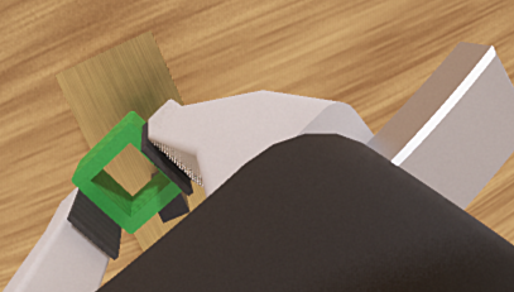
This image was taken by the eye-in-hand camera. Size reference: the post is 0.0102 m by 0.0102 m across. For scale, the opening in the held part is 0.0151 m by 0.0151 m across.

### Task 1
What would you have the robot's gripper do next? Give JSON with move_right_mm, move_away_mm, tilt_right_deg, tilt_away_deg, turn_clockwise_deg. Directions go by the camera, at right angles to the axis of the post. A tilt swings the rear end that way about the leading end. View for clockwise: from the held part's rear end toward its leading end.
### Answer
{"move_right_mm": 12.1, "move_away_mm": 20.1, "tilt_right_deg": 0, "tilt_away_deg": -2, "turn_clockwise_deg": 20}
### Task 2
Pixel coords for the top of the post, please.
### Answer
(170, 205)
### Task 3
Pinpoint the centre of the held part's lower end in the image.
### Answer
(132, 163)
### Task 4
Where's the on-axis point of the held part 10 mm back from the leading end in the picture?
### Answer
(131, 175)
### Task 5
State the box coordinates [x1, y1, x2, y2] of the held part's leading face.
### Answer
[77, 109, 187, 212]
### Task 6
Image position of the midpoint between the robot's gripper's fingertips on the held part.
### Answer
(132, 173)
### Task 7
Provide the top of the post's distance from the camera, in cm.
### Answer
15.2 cm
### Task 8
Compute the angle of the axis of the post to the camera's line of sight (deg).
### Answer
23 degrees
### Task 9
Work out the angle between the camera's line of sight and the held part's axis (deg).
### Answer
19 degrees
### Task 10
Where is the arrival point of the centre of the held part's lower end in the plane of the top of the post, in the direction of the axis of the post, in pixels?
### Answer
(134, 148)
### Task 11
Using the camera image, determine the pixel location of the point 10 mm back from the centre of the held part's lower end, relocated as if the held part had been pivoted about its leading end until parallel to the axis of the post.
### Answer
(130, 173)
